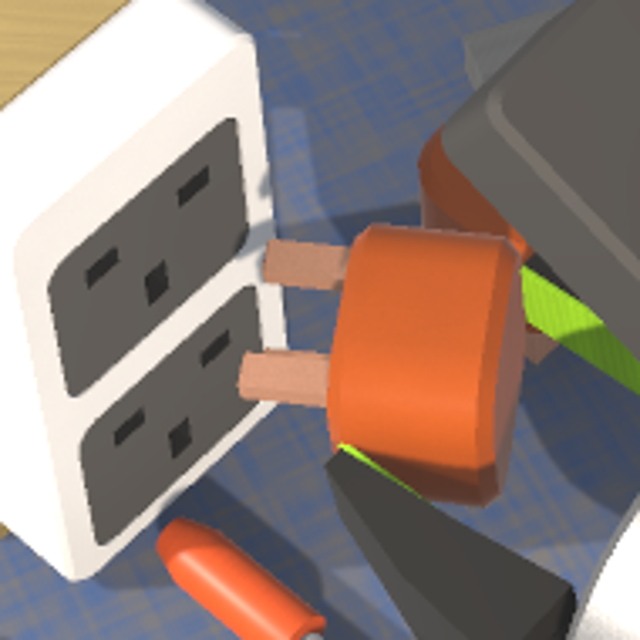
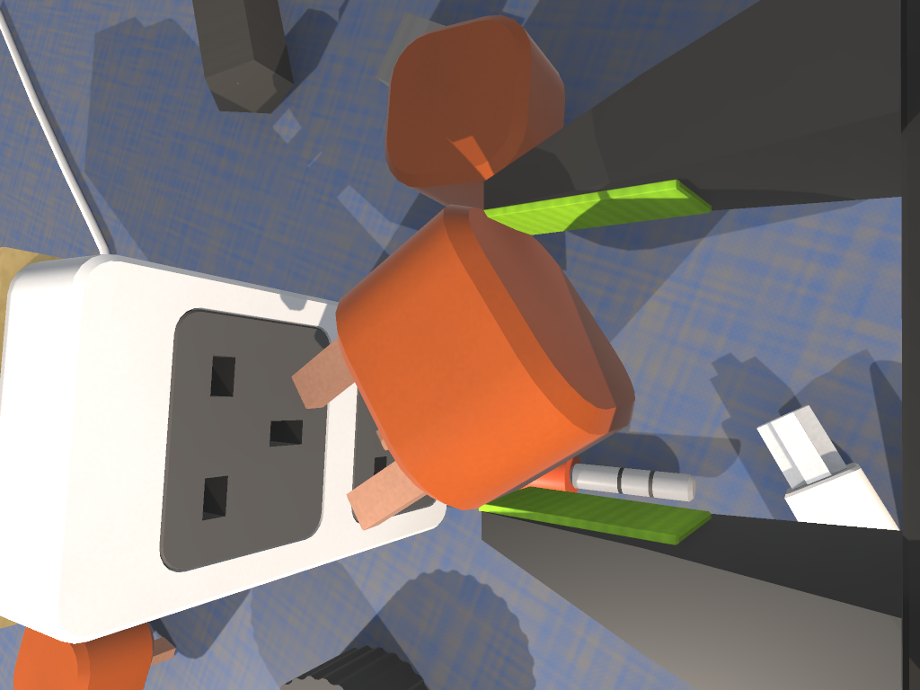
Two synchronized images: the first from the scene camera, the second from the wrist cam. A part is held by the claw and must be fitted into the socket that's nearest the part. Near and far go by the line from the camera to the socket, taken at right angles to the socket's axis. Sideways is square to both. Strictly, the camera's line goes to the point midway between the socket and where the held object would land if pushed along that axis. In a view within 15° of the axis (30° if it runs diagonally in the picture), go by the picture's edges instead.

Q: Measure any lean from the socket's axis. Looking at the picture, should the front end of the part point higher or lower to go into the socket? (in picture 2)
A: higher
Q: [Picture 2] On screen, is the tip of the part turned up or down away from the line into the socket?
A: down
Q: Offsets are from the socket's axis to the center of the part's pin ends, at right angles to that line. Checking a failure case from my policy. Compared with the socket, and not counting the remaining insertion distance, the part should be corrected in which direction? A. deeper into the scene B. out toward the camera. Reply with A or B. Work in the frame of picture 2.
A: B
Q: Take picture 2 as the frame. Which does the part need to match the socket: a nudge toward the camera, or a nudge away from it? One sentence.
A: It needs a nudge toward the camera.
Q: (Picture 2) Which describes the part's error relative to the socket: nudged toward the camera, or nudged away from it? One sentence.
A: It's nudged away from the camera.
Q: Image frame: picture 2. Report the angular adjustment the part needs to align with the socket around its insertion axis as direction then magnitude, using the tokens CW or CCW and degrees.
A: CW 3
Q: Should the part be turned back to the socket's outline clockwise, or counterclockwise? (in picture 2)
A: clockwise
